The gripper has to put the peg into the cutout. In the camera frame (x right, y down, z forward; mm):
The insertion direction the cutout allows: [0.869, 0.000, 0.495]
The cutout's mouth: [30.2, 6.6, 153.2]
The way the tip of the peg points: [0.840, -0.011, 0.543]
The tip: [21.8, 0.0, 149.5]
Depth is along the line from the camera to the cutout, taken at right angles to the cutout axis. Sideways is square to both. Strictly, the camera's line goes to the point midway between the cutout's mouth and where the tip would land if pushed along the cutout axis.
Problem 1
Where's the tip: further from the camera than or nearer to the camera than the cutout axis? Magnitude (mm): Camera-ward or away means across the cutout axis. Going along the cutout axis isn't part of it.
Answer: further, 1 mm
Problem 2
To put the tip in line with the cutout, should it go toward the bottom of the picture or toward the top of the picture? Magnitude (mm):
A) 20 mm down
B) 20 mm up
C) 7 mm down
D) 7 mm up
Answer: C
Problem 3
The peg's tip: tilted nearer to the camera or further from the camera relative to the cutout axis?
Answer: further
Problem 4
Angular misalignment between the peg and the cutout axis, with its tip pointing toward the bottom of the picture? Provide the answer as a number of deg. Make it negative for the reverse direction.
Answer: -0.7
